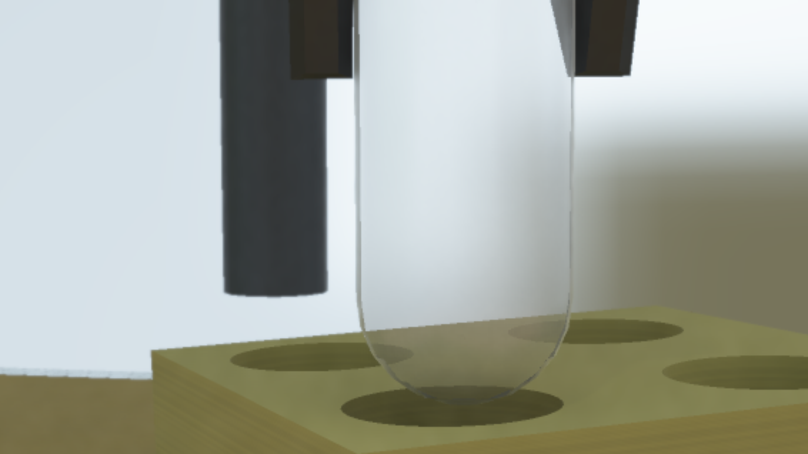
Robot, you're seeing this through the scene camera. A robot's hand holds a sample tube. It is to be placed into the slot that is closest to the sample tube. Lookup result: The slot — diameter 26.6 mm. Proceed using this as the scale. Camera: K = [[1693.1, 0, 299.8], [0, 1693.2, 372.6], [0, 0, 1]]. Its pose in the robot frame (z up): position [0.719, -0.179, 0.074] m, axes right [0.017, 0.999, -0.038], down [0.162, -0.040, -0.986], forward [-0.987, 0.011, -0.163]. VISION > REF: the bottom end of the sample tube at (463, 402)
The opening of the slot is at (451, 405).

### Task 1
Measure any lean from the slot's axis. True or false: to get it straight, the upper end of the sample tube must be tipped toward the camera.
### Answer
True
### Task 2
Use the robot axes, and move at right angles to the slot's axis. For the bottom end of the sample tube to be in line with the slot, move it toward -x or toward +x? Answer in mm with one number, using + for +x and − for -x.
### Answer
-1.9
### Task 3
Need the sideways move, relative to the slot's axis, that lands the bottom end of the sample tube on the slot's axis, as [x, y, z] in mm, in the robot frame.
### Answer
[-1.9, -1.3, 0.0]
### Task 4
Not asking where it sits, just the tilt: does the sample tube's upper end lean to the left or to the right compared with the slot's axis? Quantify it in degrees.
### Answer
right, 1°
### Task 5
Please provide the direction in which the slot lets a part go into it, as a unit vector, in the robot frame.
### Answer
[0.00, 0.00, -1.00]
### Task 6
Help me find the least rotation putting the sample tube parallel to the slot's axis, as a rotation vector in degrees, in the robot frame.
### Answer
[1, 2, 0]
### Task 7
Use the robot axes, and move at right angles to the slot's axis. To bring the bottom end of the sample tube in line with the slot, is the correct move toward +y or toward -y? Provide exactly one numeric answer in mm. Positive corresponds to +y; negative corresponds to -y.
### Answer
-1.3
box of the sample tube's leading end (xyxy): [442, 398, 485, 405]
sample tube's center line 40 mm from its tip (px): (463, 59)
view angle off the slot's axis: 79°
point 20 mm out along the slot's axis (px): (447, 237)
